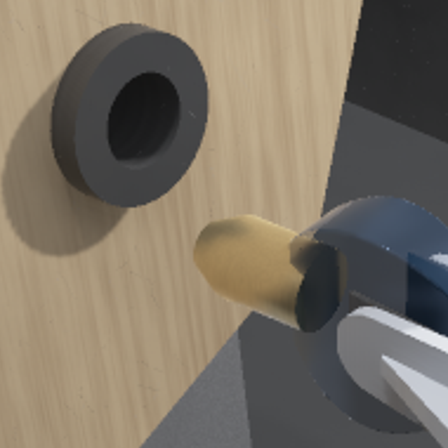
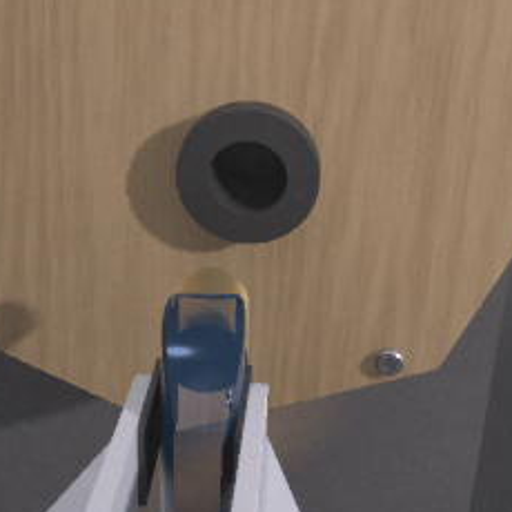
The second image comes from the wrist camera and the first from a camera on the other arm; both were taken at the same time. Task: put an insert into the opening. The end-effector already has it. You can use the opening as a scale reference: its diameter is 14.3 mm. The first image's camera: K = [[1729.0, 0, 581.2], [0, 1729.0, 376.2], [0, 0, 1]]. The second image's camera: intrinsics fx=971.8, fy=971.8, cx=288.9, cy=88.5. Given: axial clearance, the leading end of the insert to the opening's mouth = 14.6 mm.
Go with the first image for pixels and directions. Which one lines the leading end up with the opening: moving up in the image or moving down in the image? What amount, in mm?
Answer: 13.3 mm up
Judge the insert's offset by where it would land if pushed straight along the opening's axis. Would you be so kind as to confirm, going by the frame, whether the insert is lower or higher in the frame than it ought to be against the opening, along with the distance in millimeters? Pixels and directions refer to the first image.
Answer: Lower, 13.3 mm
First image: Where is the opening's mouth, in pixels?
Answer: (144, 120)
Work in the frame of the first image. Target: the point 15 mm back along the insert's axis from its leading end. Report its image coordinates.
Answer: (295, 280)
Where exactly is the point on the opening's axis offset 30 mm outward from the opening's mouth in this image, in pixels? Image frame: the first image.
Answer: (302, 178)
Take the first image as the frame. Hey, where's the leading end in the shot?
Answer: (210, 245)
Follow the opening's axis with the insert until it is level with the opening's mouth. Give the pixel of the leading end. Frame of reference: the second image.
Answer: (221, 246)
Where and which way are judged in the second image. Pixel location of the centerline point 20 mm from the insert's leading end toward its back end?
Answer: (206, 361)
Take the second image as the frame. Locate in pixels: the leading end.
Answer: (211, 285)
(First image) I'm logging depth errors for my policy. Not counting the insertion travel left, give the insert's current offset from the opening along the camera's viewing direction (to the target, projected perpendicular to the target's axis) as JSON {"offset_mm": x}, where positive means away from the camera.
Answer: {"offset_mm": 5.7}
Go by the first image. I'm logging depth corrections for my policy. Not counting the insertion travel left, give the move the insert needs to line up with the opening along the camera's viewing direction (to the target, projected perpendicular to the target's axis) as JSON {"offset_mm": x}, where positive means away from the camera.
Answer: {"offset_mm": -5.7}
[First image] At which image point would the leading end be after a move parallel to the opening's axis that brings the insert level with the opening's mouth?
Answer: (138, 216)
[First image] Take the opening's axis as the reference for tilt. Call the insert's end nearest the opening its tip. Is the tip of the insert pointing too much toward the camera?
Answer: Yes
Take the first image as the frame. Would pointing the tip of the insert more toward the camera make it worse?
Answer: Yes
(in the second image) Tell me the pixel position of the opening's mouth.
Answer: (247, 178)
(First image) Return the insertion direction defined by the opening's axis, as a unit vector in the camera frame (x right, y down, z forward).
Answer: [-0.83, -0.33, 0.45]
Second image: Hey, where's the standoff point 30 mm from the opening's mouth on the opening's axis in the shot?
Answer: (229, 256)
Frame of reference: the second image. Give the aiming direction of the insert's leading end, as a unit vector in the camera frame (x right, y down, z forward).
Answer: [-0.03, -0.38, 0.92]
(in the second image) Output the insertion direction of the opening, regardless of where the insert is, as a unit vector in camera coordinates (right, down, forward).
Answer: [0.05, -0.30, 0.95]
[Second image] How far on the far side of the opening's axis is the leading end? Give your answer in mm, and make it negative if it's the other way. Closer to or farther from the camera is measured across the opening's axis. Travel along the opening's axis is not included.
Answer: +14.4
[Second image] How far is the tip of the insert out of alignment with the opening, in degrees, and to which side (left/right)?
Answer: 6 degrees, left
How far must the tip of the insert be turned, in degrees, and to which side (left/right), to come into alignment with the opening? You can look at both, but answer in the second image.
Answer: 6 degrees, right
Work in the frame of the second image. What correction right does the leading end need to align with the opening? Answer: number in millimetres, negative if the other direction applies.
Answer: +1.6
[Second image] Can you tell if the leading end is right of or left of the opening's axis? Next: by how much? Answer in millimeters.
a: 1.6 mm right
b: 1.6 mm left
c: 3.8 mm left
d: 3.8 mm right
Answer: b
